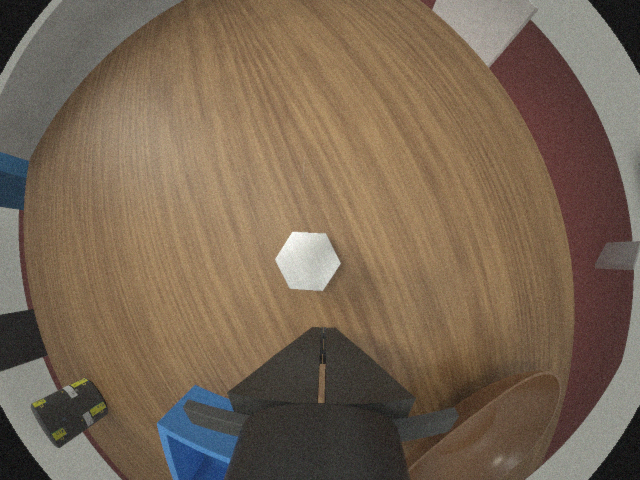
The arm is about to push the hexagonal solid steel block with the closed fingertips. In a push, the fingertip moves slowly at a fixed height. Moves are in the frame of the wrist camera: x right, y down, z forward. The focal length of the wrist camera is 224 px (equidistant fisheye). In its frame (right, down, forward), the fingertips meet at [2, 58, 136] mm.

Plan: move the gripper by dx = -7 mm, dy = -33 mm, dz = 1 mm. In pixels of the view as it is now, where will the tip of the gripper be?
[312, 280]

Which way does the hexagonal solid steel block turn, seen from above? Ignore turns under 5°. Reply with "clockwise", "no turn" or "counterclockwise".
no turn

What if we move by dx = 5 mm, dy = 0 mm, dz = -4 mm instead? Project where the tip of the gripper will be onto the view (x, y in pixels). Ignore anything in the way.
[332, 332]

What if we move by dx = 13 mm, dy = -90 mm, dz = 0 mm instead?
[344, 189]

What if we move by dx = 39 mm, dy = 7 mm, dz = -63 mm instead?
[417, 393]

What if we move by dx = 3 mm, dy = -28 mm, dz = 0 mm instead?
[328, 289]
